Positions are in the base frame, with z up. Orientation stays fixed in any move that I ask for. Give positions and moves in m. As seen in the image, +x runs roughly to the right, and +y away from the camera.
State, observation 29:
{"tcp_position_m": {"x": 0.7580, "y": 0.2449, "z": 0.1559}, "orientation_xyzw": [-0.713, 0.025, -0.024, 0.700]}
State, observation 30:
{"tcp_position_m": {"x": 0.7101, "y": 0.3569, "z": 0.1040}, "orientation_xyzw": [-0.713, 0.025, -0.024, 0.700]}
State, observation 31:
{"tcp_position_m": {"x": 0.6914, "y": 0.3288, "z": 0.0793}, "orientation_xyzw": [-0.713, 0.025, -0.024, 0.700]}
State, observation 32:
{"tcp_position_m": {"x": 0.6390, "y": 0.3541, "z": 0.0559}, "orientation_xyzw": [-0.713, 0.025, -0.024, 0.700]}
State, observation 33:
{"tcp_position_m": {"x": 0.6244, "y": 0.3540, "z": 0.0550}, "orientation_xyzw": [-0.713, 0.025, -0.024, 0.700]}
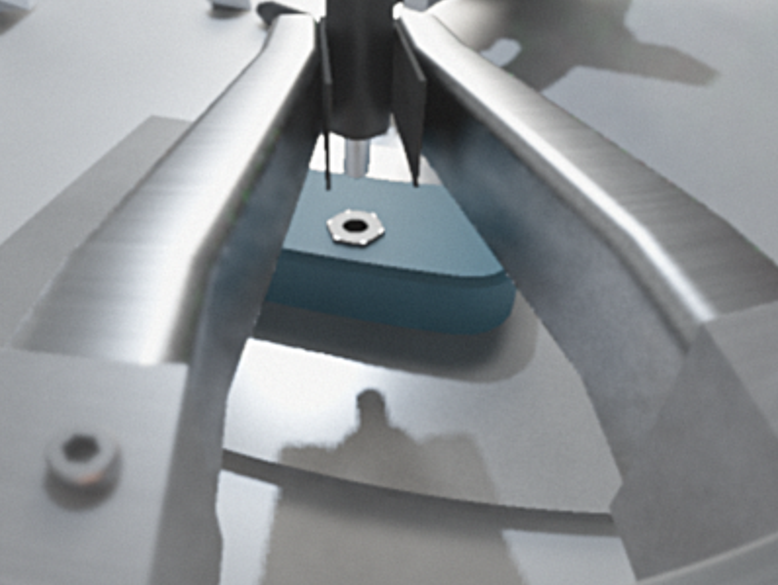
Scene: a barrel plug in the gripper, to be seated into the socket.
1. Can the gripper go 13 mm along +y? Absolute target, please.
{"x": 0.6244, "y": 0.3670, "z": 0.0550}

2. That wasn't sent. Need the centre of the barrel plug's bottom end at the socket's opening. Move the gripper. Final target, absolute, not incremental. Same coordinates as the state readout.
{"x": 0.6247, "y": 0.3556, "z": 0.0410}

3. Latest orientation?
[-0.713, 0.025, -0.024, 0.700]

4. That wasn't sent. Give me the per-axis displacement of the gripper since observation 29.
{"x": -0.1336, "y": 0.1091, "z": -0.1009}
